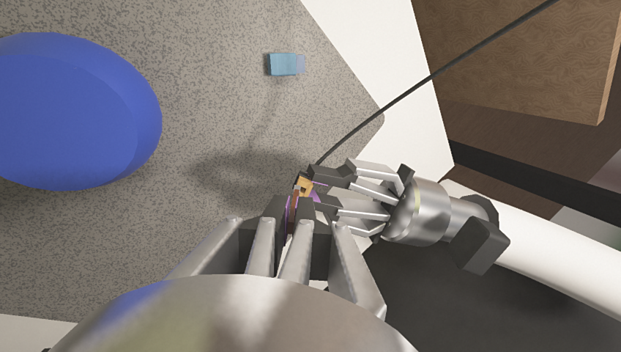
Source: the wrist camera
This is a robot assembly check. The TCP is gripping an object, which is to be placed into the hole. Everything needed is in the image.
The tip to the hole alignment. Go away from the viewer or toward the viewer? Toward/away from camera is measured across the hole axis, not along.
Away

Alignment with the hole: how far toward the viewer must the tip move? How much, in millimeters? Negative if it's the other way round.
-11.5

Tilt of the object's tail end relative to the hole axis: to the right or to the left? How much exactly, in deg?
Right, 1°

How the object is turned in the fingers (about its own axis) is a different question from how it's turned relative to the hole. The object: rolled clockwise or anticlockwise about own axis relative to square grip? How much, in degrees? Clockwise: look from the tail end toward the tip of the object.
Unclear from this view: somewhere between 13° clockwise and 33° anticlockwise. I'd look again from closer, or from another side.

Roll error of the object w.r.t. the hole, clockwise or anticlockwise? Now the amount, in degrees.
Hard to tell from this view: somewhere between 1° anticlockwise and 47° anticlockwise. I'd look again from closer, or from another side.
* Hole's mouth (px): [302, 190]
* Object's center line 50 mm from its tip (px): [292, 219]
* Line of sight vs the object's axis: 22°
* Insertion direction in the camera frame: [0.03, -0.32, 0.95]
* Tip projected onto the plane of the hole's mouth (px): [299, 176]
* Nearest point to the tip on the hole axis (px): [300, 202]
